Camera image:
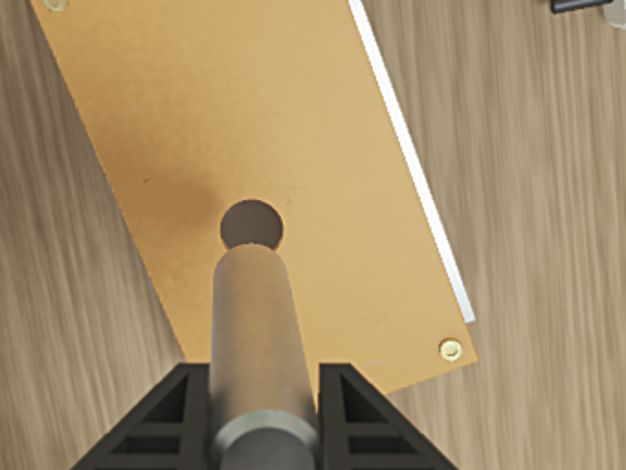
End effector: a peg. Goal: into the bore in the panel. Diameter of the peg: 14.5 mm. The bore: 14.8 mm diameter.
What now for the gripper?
Swing the peg's back end 2 deg left, pivoting on its tip. Shift the peg 0.8 mm toward the bottom of the picture. Then guide it straight in.
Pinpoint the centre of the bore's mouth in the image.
x=251, y=230
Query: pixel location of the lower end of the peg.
x=250, y=278
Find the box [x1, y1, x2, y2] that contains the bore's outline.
[219, 199, 283, 261]
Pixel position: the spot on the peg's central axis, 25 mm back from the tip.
x=254, y=317
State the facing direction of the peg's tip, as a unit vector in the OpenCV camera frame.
[-0.04, -0.26, 0.97]
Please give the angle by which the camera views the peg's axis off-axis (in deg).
16
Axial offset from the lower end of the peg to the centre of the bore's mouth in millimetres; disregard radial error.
Hard to tell when looking along the axis: roughly 36 to 63 mm. A look from the side would settle it.
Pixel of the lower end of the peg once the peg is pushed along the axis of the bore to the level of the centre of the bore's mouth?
x=252, y=227
